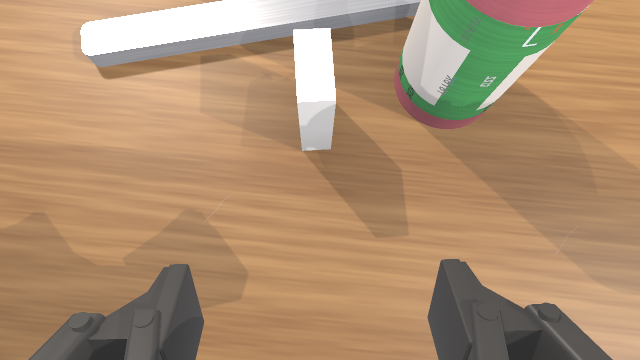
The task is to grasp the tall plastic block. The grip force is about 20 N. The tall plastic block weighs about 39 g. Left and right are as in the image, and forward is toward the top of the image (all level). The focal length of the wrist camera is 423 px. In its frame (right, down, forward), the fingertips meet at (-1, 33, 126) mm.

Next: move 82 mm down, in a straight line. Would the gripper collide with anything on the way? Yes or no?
No

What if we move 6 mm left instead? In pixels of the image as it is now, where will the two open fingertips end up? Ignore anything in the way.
(177, 294) and (413, 289)

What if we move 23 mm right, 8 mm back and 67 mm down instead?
(289, 310) and (446, 306)

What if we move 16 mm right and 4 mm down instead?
(253, 294) and (481, 289)
